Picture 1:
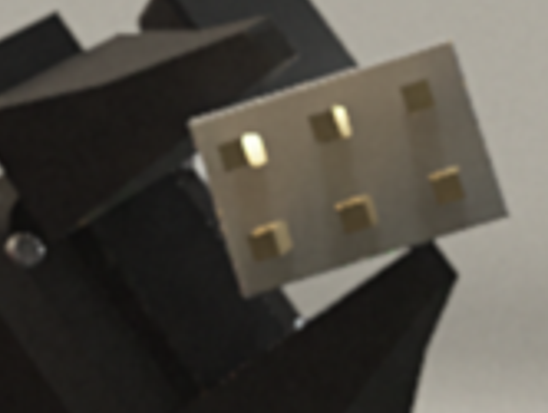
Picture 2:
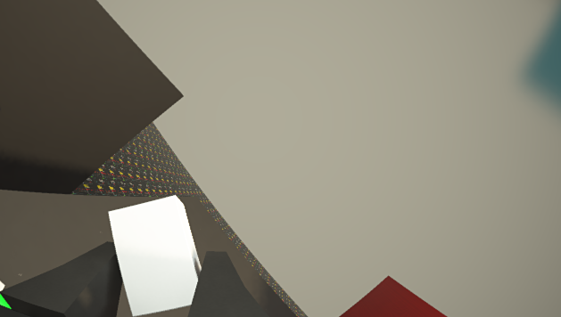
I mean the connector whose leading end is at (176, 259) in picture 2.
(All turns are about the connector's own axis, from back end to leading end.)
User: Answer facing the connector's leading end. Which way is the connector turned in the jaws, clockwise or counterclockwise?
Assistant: Clockwise
